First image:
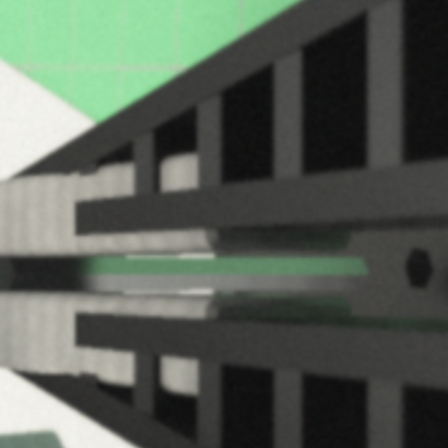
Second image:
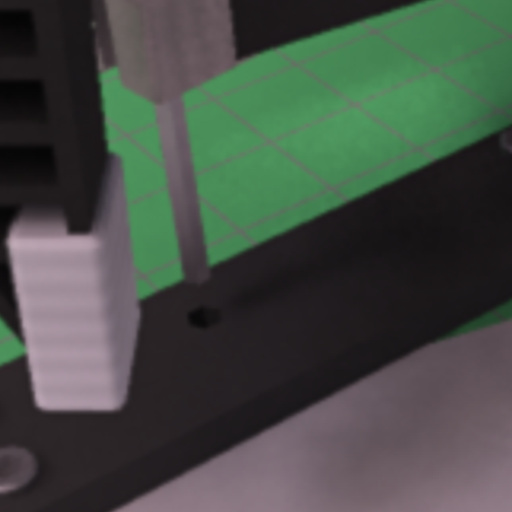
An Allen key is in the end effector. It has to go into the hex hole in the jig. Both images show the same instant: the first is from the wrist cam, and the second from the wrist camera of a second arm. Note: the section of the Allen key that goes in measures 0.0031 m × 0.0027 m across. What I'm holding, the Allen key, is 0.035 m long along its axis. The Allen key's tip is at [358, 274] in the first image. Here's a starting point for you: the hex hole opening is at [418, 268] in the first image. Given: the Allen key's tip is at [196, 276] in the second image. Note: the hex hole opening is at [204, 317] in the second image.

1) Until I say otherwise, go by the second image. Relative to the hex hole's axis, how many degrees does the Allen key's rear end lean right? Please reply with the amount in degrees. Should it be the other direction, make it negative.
-1

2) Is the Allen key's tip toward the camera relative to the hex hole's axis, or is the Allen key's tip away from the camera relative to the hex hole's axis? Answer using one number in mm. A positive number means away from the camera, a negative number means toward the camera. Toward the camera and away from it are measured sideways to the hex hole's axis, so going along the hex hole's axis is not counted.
-0.5

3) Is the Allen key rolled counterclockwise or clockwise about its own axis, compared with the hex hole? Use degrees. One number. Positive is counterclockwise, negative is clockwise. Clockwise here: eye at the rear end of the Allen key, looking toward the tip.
+7

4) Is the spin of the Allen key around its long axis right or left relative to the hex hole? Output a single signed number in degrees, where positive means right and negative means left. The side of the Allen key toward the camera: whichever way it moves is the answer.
+7

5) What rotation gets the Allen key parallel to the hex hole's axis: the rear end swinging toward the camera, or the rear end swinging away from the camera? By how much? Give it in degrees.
Toward, 1°
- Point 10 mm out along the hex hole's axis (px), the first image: [319, 271]
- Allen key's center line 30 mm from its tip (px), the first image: [35, 274]
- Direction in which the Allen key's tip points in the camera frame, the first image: [0.94, 0.00, 0.35]
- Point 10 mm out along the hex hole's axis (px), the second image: [193, 240]
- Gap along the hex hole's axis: 5.8 mm
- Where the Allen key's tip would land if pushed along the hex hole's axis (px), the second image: [203, 320]
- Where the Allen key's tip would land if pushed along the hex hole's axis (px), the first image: [415, 272]
